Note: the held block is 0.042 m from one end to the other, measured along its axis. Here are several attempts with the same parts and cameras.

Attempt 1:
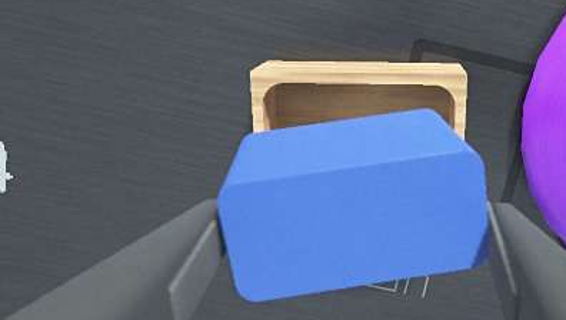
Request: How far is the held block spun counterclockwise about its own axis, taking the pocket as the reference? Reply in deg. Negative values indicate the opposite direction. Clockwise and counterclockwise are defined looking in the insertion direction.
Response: 7.5
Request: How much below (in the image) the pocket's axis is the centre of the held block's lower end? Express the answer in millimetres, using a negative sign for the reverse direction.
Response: 1.8
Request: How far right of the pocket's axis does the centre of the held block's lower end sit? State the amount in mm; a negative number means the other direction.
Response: -1.5
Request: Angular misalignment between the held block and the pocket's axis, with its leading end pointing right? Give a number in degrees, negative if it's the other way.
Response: -6.6
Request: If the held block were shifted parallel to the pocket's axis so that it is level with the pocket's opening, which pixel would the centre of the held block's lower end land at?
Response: (353, 142)
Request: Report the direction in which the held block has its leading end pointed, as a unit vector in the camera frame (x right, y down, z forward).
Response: [-0.12, -0.37, 0.92]

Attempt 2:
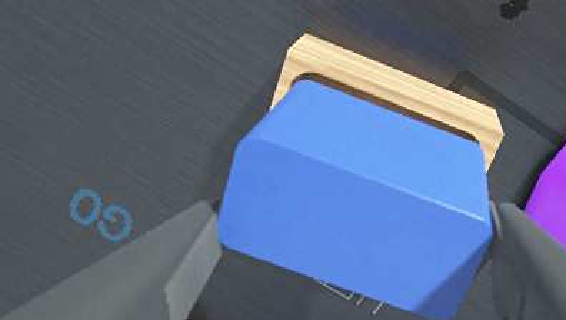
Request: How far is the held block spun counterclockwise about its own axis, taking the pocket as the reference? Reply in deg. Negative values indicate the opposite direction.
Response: 1.3
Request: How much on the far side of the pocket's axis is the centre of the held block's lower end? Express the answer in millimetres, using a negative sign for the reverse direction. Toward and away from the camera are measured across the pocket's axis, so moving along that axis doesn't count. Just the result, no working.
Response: -4.2
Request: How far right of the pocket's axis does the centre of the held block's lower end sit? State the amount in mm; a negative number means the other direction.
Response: 0.7
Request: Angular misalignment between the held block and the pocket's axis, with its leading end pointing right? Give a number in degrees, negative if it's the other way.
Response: 2.2
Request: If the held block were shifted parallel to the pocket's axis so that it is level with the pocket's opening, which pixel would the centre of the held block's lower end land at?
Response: (381, 136)
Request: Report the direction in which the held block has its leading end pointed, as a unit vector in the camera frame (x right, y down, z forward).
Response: [0.08, -0.45, 0.89]

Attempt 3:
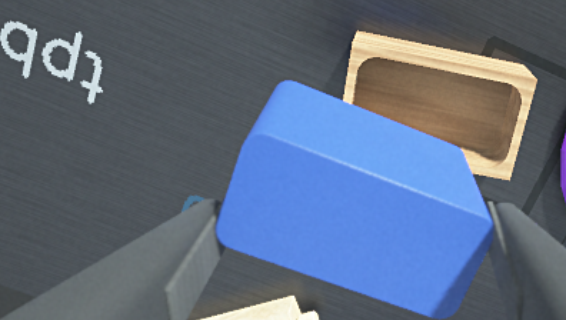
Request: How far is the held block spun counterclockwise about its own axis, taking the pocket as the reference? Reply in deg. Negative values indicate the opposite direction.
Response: -11.3
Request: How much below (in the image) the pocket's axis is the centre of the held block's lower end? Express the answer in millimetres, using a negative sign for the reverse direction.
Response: -3.3
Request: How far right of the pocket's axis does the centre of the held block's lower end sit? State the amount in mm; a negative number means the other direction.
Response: -19.1
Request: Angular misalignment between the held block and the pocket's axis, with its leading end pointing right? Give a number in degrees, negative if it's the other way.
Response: -2.1
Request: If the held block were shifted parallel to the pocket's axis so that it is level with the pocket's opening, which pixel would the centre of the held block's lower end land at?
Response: (369, 103)
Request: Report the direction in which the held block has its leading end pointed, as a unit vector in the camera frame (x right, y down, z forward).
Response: [-0.04, -0.43, 0.90]

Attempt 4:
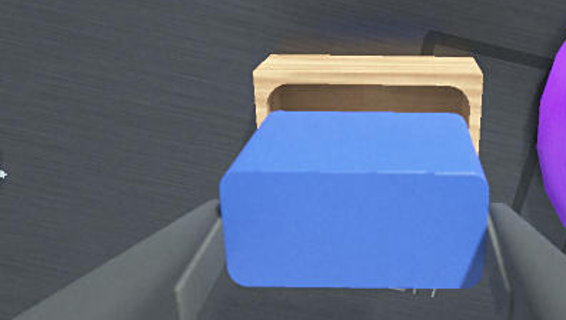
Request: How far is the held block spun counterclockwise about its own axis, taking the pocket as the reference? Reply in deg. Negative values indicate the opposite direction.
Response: 0.0
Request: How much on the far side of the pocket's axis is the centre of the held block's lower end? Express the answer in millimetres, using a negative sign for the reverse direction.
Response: 0.0
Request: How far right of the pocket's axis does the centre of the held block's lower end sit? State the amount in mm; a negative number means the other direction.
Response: 0.0
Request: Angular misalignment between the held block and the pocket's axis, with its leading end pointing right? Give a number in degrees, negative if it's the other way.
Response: 0.0
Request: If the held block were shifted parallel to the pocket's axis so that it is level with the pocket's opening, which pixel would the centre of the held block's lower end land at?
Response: (368, 137)
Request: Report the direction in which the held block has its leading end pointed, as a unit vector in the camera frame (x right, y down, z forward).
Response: [0.00, -0.43, 0.90]

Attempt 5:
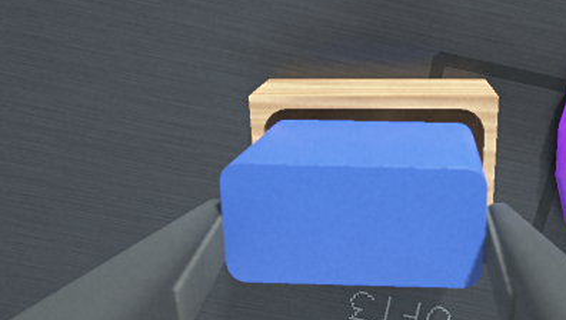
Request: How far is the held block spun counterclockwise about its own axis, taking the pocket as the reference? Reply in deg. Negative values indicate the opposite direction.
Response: -0.7
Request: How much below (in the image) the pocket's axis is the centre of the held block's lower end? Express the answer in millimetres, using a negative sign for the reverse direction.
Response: 0.1
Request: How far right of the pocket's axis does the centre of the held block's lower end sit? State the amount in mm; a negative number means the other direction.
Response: -0.6
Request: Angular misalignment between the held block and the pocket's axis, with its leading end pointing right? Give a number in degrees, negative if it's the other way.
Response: 2.2
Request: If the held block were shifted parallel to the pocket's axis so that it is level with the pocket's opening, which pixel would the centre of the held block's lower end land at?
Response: (372, 166)
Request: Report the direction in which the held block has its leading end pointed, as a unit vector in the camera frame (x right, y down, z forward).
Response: [0.04, -0.36, 0.93]

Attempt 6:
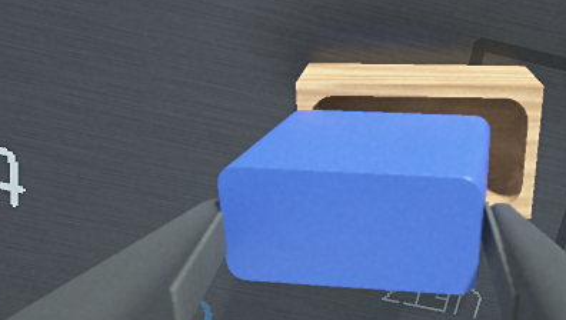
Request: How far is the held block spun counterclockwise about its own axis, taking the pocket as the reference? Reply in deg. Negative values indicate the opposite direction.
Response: 0.7
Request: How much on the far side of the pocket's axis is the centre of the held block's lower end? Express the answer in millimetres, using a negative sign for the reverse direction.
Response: -0.2
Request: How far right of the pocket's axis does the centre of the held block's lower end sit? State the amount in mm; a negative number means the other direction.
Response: -6.8
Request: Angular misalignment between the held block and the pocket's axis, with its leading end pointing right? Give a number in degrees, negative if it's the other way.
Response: 8.5
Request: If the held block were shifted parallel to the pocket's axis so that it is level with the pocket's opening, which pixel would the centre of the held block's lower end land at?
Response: (388, 153)
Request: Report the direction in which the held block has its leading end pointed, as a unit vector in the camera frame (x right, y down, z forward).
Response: [0.15, -0.42, 0.90]

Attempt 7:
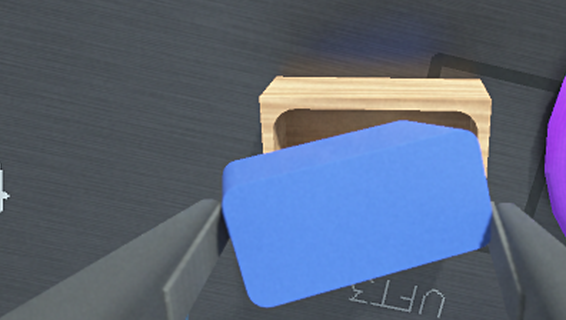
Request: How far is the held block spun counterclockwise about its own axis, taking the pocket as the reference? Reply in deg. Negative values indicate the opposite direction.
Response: 12.0
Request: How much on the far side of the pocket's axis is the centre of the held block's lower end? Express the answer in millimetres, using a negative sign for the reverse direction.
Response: 2.8
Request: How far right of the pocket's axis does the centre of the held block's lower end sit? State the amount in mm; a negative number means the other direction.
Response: -9.4
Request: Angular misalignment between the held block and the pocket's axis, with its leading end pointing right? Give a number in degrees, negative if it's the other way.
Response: -11.0
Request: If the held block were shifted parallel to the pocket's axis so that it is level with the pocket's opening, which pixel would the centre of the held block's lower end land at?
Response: (335, 166)
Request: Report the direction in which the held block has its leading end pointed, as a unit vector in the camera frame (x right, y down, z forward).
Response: [-0.24, -0.23, 0.94]

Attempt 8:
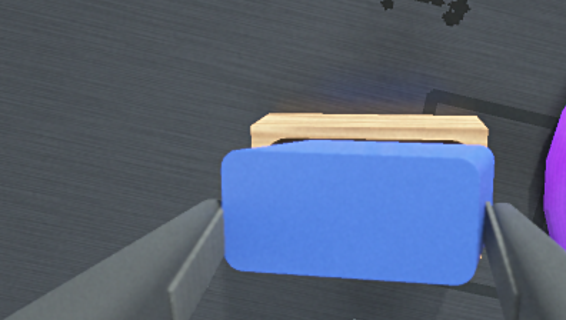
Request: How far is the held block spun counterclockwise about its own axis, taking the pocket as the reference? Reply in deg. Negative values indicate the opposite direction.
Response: 0.0
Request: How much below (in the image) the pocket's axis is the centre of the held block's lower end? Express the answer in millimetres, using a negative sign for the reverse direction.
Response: -2.5
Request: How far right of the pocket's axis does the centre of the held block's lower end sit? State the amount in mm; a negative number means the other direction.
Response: 5.7
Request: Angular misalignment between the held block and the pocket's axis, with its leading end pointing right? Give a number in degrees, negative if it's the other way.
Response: 10.7
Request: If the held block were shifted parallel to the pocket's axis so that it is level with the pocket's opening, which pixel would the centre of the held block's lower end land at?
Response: (393, 183)
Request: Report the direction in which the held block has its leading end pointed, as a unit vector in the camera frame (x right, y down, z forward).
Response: [0.18, -0.21, 0.96]
